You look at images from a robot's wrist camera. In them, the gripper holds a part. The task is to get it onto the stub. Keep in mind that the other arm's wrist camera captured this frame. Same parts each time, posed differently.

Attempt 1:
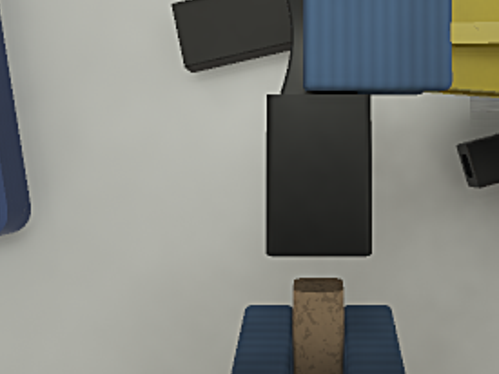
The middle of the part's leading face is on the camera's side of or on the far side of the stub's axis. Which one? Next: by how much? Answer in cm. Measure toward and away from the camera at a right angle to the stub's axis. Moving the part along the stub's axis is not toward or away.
0.00 cm

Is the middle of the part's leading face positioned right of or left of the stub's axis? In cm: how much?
right, 0.01 cm

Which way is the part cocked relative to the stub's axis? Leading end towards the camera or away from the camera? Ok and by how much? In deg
0°

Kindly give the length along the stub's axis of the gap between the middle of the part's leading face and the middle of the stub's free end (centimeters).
0.61 cm

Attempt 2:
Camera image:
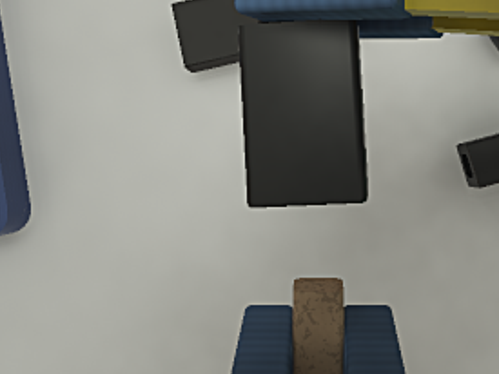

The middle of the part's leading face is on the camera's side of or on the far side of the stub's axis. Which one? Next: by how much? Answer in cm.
camera's side, 1.12 cm

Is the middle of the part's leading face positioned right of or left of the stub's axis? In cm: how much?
left, 0.09 cm

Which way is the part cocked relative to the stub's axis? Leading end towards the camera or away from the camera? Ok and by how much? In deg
0°

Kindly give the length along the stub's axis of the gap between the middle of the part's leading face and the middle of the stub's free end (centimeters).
1.52 cm

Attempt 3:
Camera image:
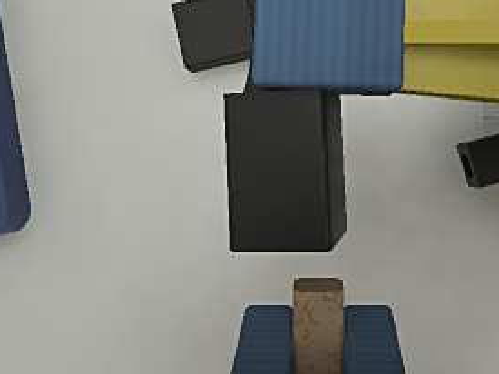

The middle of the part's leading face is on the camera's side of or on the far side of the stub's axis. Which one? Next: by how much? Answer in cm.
camera's side, 0.01 cm

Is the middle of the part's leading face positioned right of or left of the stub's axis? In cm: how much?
left, 0.42 cm

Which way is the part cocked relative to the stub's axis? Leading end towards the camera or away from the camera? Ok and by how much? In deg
0°

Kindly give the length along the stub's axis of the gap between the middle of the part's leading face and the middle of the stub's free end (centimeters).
0.68 cm

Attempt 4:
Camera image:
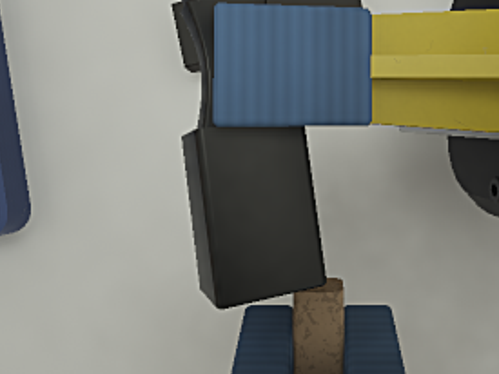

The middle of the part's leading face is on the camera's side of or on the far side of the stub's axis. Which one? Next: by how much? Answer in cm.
camera's side, 0.71 cm

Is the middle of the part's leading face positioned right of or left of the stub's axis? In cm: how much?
left, 0.87 cm

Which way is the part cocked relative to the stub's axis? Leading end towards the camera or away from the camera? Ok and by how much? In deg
towards, 3°

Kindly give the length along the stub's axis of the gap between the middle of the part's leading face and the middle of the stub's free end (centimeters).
0.17 cm

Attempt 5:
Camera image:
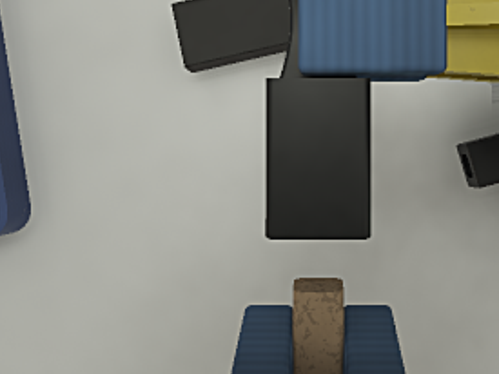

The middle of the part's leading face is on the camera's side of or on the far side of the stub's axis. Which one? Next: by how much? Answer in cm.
0.00 cm

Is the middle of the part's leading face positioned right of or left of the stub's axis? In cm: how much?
0.00 cm

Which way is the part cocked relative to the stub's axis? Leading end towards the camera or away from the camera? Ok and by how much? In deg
0°

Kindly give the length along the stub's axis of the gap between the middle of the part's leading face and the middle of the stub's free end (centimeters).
0.86 cm

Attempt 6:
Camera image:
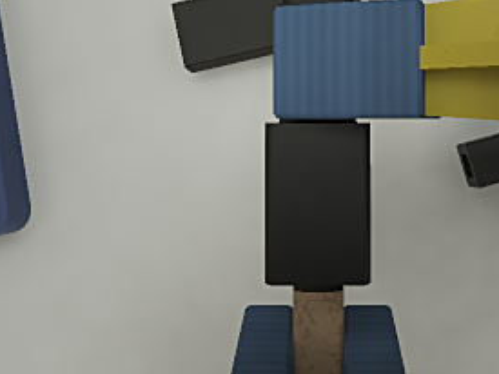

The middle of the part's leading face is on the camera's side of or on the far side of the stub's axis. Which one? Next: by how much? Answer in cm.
0.00 cm

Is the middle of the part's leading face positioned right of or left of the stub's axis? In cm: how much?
left, 0.01 cm

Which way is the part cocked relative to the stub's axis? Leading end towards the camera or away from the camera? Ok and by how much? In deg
0°

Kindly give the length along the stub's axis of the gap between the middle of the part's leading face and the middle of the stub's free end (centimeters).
0.19 cm

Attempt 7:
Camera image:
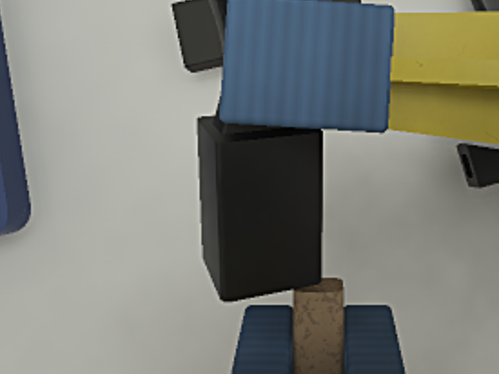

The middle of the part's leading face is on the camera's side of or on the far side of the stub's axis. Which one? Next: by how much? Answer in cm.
0.00 cm

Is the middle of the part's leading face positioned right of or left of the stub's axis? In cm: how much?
left, 0.92 cm

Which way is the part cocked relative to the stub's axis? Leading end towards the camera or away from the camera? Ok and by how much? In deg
away, 14°

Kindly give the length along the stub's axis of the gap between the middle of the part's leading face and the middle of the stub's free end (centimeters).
0.24 cm
